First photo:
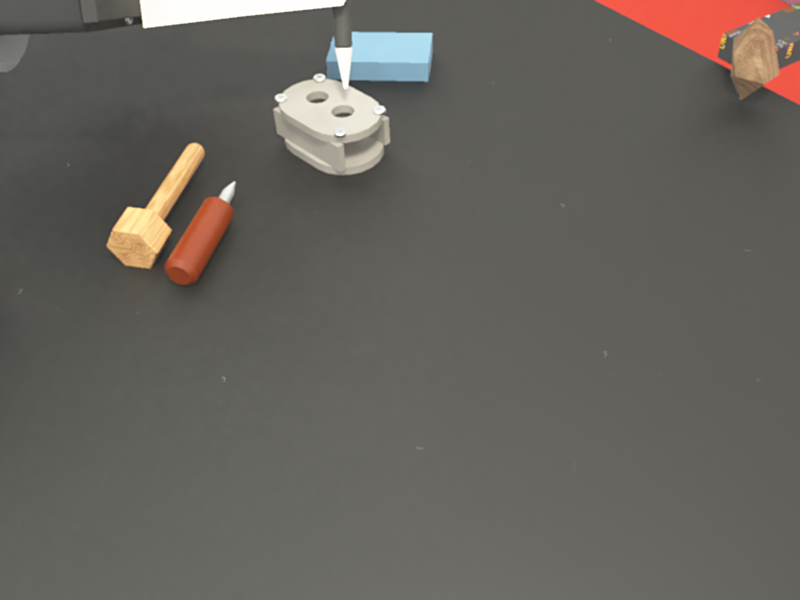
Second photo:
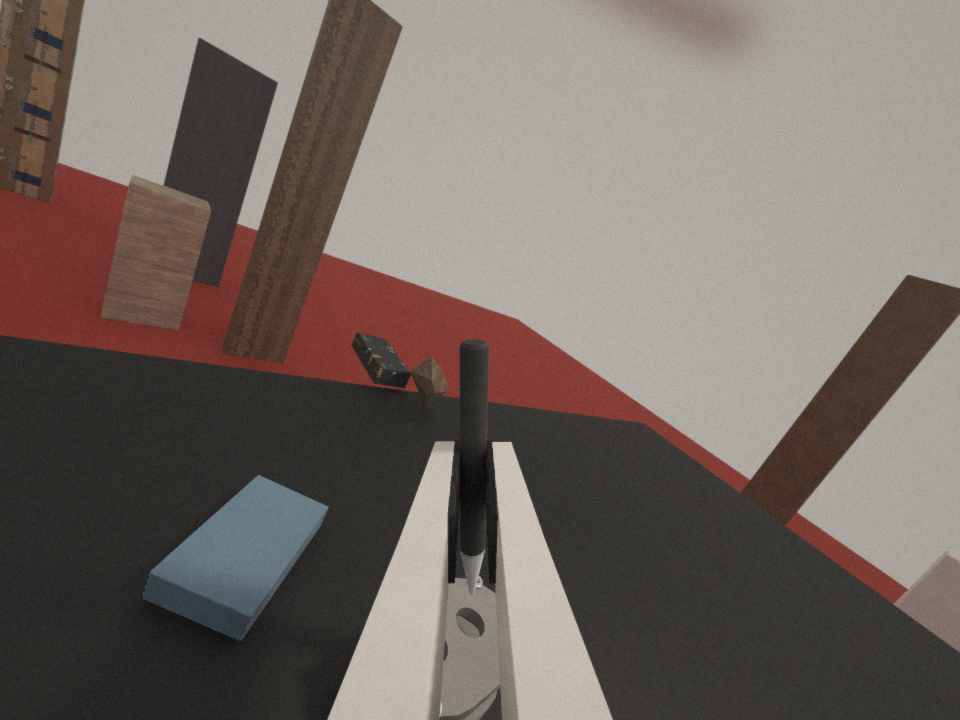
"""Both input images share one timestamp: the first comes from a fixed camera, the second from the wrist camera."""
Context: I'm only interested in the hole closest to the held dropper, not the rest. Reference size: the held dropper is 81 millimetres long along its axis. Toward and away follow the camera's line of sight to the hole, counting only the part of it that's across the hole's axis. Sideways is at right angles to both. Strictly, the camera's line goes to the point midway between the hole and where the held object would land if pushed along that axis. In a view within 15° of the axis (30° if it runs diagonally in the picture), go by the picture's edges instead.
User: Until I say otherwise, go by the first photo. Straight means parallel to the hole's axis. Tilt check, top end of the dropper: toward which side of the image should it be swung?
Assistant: Left
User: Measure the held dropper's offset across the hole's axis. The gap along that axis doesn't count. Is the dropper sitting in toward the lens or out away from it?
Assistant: out
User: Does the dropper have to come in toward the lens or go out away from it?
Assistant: in
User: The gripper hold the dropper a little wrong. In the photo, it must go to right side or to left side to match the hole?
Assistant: Left side
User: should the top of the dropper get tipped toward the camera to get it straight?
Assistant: yes
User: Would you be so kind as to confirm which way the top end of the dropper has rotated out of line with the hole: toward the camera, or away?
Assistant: Away
